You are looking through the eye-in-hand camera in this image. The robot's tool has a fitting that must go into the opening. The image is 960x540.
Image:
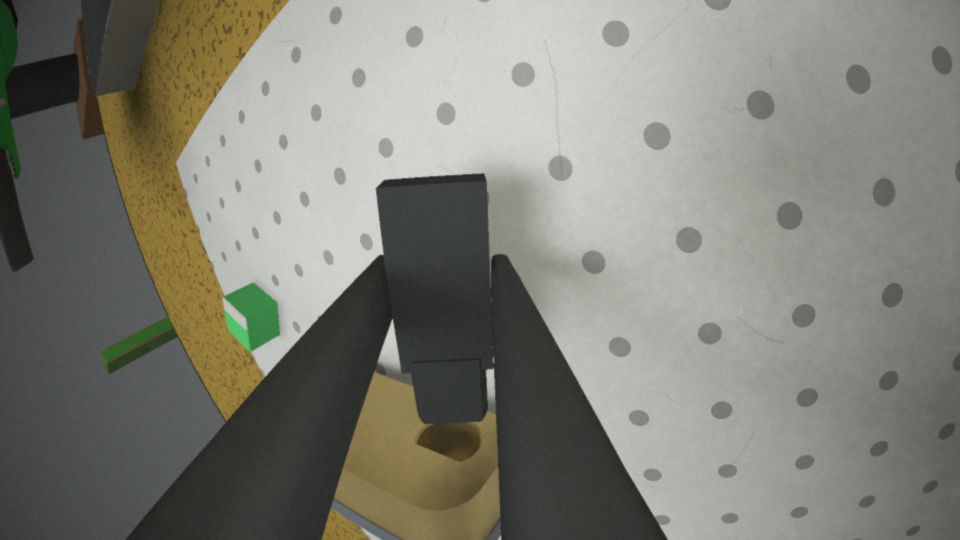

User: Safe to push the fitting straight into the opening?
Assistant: Not yet. Roll the fitting 32.1 degrees clockwise, as seen from its tail end. Move the fitting 2.2 mm to the left and 5.8 mm away from the viewer. Then guide it straight in.
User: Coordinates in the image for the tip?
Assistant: (452,410)
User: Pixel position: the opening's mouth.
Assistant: (448,439)
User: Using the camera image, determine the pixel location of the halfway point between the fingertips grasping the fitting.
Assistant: (443,279)
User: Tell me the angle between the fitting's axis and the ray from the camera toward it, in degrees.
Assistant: 48.4 degrees
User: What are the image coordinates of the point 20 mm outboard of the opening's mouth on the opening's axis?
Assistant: (439,379)
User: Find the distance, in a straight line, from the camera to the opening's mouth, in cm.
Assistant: 11.3 cm
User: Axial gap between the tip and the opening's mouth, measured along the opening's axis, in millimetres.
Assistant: 15.0 mm
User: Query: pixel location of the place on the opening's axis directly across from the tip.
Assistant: (441,396)
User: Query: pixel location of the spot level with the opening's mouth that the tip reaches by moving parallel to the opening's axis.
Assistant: (459,453)
